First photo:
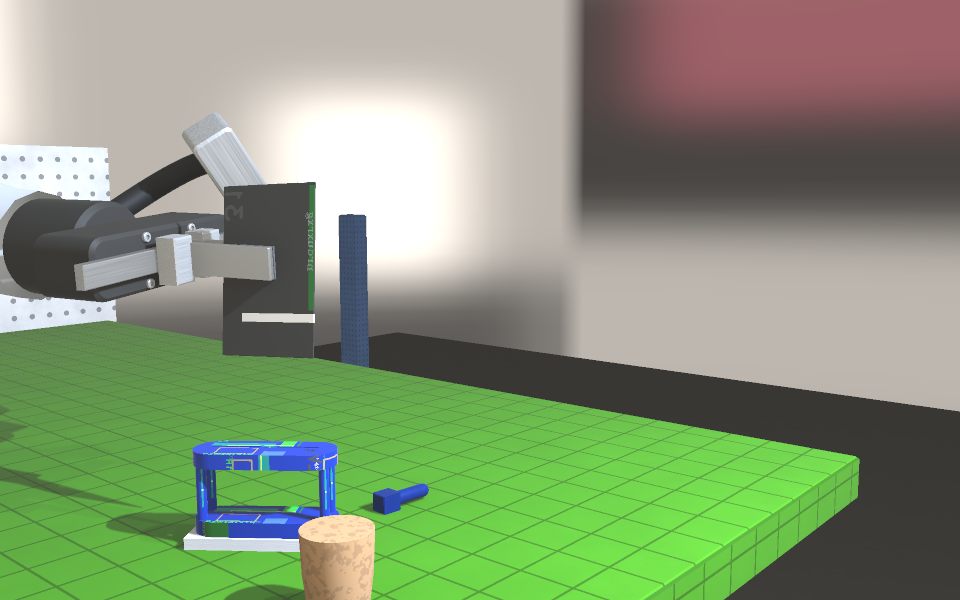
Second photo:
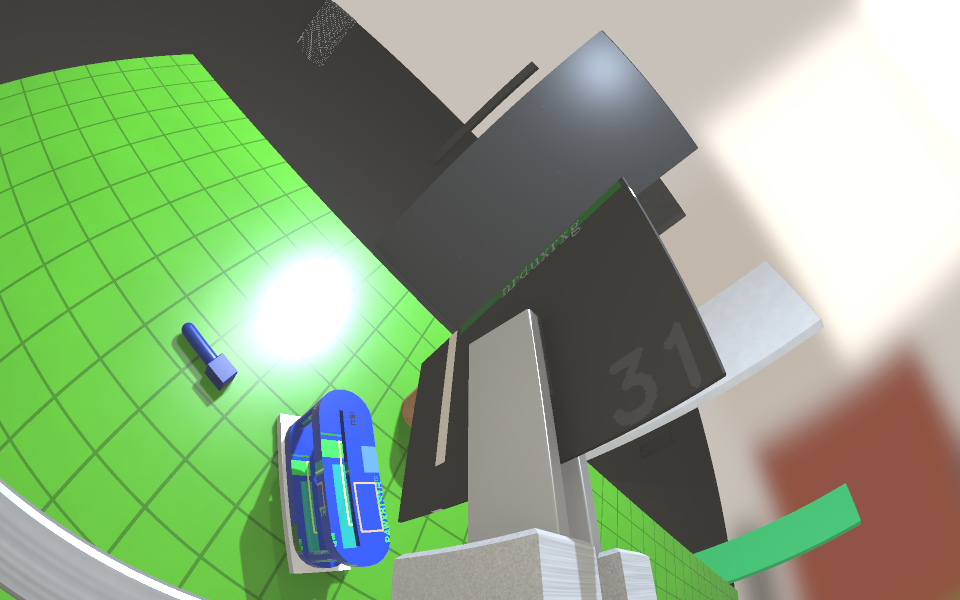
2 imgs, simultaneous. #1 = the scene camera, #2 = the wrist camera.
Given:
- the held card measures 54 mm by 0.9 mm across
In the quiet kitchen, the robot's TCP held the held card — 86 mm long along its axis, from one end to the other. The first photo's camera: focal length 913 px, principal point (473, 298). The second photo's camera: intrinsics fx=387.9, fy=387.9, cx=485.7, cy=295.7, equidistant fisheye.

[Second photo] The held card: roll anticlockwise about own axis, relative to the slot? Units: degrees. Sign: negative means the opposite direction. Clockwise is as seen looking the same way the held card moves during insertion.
-19

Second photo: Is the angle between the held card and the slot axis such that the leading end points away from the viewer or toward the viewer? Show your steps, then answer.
Leading end at (411, 435)
50 mm back along its center line: (525, 354)
If it were straight, that would be at (544, 359)
The difference has a component of 11.8 px toward the viewer
At about 2.1 px/mm, that's 11.8 / 2.1 = 5.6 mm
Its back end leans asin(5.6 / 50) = 6° that way, so its leading end points away from the viewer
=> away

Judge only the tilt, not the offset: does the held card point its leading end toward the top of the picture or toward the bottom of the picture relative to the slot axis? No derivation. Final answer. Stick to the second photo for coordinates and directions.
down

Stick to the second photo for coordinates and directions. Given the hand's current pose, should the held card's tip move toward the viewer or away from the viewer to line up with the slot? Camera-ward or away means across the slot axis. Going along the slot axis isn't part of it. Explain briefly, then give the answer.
The second photo: leading end at (411, 435), slot at (347, 475)
The first photo: leading end at (267, 356), slot at (265, 446)
Let g be the gap along the axis, d the offset away from the second photo's camera, and s the offset downward in the second photo
s ≈ -2.7 mm
In the second photo it looks 22.3 mm out along the axis: 0.51 g + 0.86 d + 0.01 s = 22.3
In the first photo it looks 44.2 mm out along the axis: 0.96 g - 0.27 d - 0.04 s = 44.2
Solving: g = 45.6 mm, d = -1.1 mm
=> away
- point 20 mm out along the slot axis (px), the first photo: (263, 407)
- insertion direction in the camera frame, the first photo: [0.00, 0.99, 0.12]
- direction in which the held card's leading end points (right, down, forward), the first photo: [-0.01, 1.00, -0.01]
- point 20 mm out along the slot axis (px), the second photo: (373, 463)
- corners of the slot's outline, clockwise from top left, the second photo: (339, 411), (342, 412), (360, 544), (356, 544)
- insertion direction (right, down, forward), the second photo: [-0.70, 0.54, 0.47]
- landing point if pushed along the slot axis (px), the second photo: (342, 470)
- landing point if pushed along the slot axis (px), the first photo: (270, 445)

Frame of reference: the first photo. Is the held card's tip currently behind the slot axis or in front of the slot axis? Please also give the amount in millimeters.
behind, 1.3 mm
